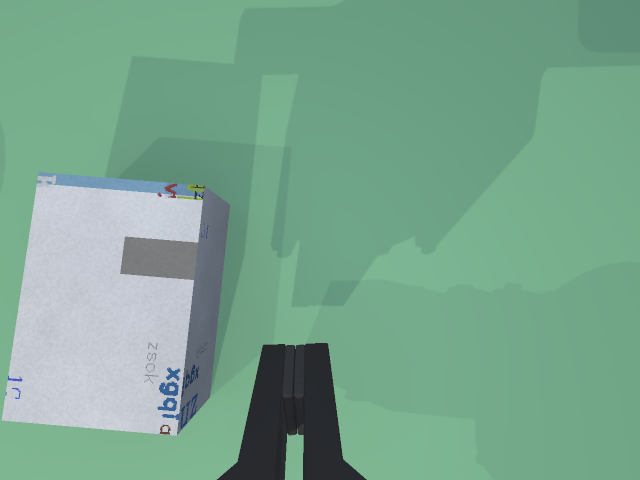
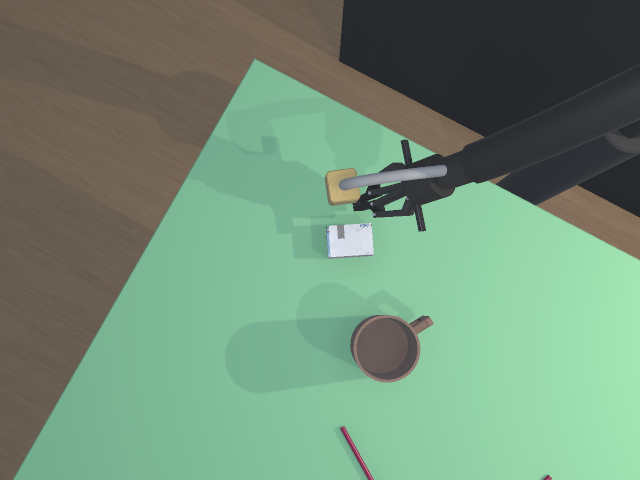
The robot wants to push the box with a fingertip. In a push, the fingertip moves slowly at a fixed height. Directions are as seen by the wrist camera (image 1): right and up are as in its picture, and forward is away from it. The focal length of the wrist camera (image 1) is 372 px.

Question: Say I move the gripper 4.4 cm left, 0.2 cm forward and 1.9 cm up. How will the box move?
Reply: It slides along with almost no turn.

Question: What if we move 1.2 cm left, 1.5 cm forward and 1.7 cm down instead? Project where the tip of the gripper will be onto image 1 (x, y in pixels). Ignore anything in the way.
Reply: (261, 403)

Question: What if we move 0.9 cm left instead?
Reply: (264, 364)
